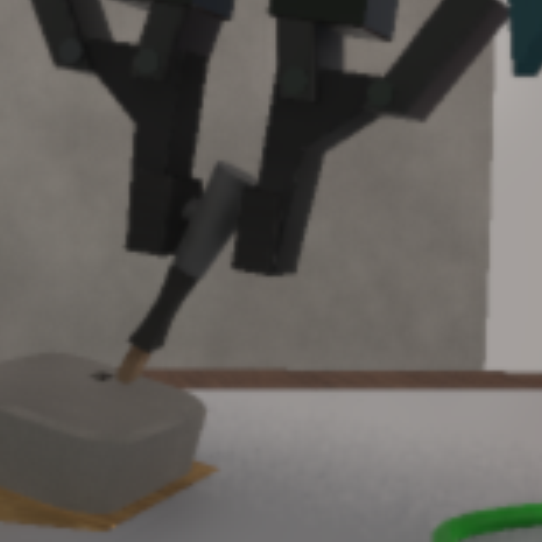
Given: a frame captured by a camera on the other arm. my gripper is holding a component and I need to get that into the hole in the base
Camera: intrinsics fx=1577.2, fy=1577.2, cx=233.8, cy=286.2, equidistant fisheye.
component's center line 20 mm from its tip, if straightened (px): [153, 273]
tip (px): [125, 379]
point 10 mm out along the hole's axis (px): [116, 323]
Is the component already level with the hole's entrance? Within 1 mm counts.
yes
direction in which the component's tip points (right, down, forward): [-0.49, 0.85, 0.19]
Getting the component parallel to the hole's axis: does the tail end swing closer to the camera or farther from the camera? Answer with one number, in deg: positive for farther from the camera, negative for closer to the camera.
+5
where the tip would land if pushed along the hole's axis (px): [124, 381]
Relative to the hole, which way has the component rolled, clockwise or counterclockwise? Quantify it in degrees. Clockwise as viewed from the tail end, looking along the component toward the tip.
Unclear from this view: probably between 21° clockwise and 20° counterclockwise. A closer look or another angle would help.
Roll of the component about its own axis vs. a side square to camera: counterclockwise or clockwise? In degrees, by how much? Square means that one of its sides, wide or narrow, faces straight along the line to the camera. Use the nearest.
Hard to tell from this view: somewhere between 36° clockwise and 5° counterclockwise. I'd look again from closer, or from another side.
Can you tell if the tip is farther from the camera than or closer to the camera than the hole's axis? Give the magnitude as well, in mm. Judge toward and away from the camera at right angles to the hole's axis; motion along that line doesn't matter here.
Unclear from this view: probably between 10.0 mm closer and 4.0 mm farther. A closer look or another angle would help.
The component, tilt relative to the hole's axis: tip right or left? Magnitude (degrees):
14° left
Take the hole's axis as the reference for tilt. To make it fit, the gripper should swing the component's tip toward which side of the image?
Right
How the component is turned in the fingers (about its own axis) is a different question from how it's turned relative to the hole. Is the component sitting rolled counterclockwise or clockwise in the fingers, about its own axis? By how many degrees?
Unclear from this view: somewhere between 11° clockwise and 30° counterclockwise. A closer look or another angle would help.
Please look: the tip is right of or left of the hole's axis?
right
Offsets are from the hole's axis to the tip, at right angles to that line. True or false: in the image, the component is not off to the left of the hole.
True
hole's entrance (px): [102, 376]
